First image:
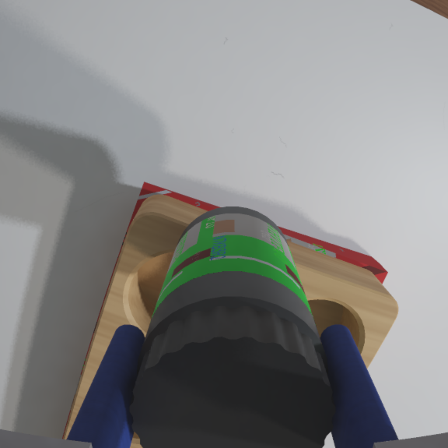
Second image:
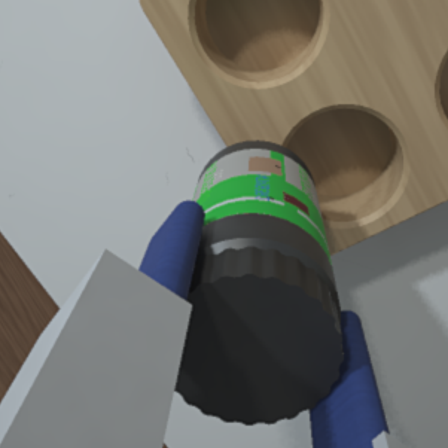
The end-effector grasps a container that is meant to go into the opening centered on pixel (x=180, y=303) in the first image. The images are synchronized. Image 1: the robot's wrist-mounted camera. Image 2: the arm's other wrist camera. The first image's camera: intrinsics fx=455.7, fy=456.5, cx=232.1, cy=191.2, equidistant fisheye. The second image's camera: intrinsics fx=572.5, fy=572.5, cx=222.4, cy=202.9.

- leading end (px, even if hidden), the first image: (232, 260)
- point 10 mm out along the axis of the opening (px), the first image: (179, 314)
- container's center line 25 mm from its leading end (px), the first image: (232, 289)
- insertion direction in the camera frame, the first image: [-0.05, -0.22, 0.97]
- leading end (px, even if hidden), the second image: (255, 195)
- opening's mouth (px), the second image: (342, 168)
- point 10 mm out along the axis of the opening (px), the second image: (344, 177)
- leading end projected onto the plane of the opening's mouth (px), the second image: (257, 183)
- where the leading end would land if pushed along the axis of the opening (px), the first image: (230, 248)
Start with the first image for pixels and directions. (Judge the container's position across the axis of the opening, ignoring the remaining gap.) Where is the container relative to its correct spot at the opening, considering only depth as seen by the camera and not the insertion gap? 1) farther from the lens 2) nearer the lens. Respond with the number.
2
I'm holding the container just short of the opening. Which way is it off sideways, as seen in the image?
Right.
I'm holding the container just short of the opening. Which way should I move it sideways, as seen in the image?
Left.
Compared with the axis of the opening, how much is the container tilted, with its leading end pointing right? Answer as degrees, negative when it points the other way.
3
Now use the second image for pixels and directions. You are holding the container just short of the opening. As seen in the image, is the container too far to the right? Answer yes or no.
No
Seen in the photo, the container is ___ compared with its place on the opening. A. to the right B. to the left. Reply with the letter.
B
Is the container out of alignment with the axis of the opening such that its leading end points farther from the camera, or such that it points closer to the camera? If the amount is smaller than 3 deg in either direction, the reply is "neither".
neither
